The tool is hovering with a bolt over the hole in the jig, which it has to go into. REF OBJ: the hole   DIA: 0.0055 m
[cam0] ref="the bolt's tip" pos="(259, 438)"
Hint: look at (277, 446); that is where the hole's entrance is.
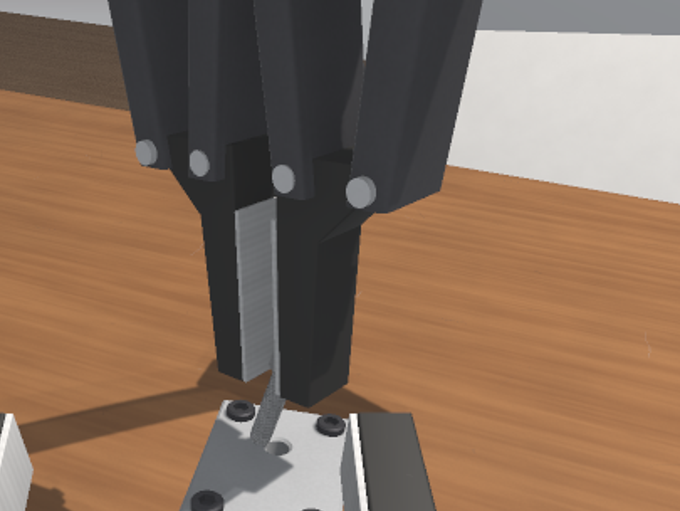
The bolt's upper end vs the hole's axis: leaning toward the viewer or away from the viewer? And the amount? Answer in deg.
8° toward

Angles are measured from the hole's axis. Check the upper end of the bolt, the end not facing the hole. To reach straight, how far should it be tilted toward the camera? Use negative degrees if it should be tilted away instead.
-8°

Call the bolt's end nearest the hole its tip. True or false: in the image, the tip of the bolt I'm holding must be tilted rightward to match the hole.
True

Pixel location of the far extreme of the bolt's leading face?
(260, 430)

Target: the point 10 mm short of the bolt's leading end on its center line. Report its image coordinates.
(271, 407)

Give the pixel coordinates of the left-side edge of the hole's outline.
(265, 444)

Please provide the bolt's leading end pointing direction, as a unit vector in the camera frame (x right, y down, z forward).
[-0.24, 0.70, 0.68]

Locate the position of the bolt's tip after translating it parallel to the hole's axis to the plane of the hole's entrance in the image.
(259, 442)

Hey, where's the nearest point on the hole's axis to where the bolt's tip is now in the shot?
(278, 441)
